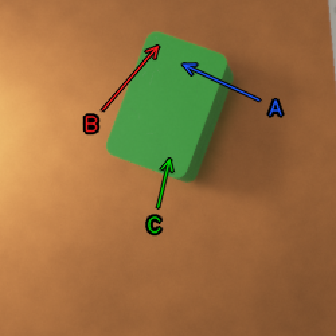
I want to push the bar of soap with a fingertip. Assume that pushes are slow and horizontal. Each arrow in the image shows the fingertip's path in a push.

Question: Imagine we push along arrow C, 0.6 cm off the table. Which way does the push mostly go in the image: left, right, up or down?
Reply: up

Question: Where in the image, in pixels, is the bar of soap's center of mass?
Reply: (172, 109)

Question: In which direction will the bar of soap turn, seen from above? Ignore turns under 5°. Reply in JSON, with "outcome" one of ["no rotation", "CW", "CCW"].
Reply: {"outcome": "no rotation"}
